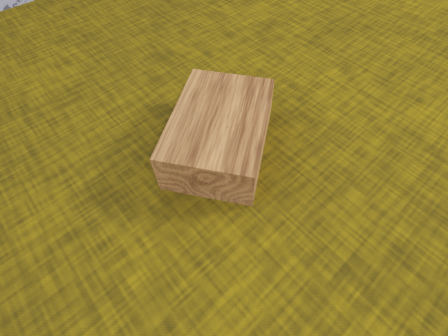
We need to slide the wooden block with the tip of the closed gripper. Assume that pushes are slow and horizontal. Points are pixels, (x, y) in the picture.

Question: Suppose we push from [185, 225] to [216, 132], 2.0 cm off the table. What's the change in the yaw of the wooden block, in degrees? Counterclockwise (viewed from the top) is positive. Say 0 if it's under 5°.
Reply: 0

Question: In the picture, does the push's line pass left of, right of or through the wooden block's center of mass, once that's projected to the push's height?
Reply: Through it

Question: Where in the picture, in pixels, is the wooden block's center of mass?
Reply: [220, 131]

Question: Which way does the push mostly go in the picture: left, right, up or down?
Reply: up
